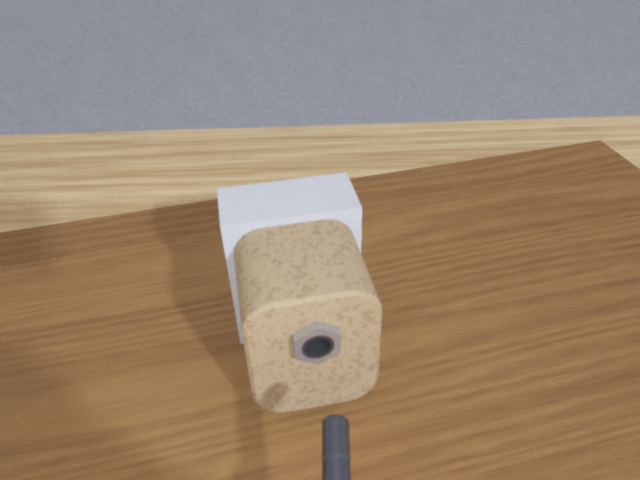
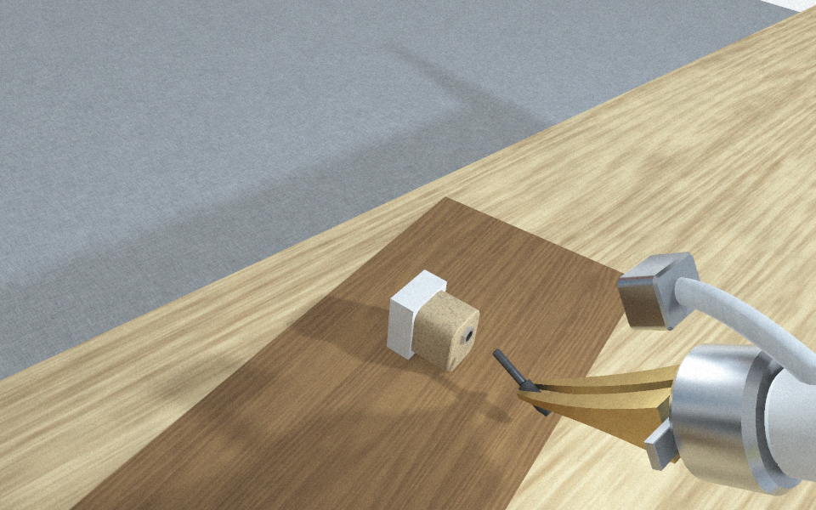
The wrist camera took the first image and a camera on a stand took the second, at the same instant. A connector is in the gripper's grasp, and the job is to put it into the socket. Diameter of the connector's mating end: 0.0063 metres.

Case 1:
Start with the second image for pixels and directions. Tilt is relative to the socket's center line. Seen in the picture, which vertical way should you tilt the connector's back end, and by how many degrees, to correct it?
Up, 19.2°
